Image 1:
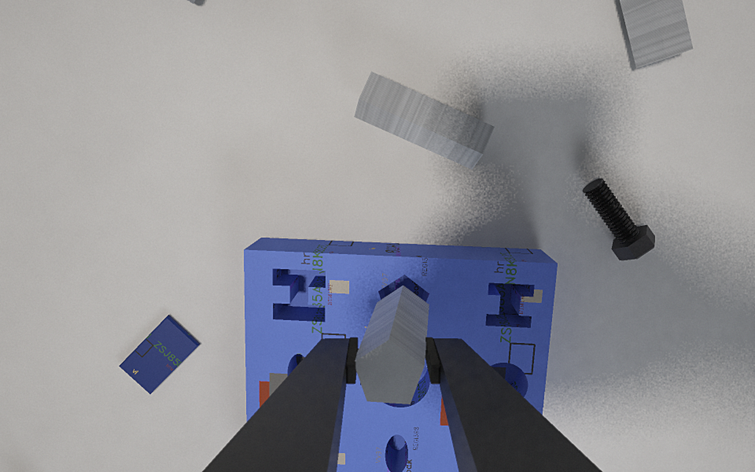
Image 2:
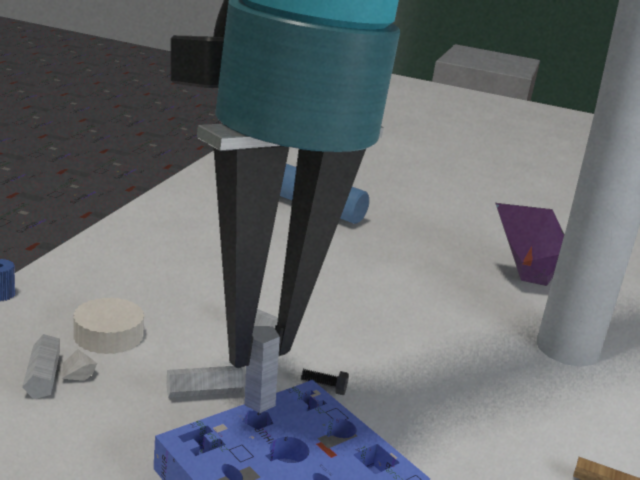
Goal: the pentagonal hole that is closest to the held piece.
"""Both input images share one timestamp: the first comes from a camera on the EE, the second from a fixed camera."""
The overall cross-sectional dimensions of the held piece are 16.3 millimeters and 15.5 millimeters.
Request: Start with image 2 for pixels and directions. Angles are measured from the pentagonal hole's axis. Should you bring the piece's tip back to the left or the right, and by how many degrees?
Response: The left, 3°
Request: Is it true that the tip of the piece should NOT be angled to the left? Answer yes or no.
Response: no
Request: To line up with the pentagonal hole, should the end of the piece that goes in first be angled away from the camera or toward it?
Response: toward
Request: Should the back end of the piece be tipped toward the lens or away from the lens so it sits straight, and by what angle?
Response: Away from the lens, 3°
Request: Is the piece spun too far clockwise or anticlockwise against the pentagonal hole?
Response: anticlockwise
